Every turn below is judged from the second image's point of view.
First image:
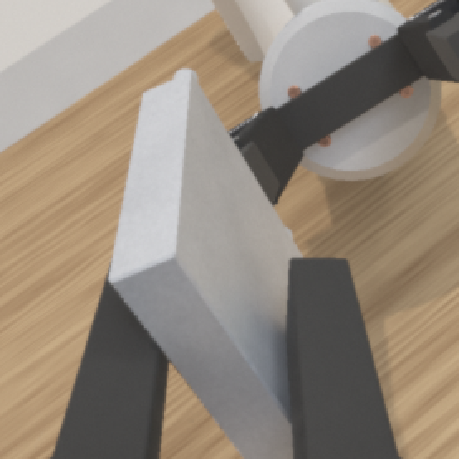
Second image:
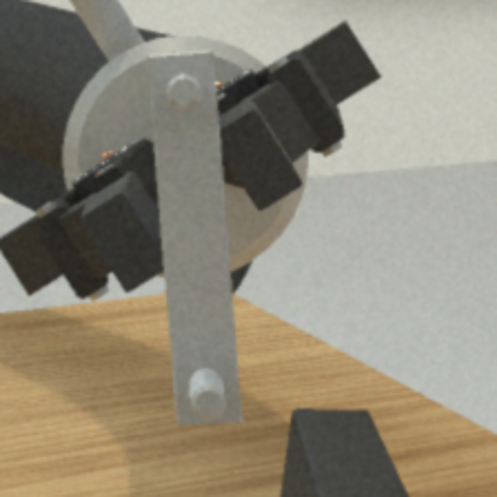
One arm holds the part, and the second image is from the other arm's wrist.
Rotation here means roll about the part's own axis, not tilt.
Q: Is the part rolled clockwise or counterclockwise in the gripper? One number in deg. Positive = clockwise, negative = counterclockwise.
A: 28
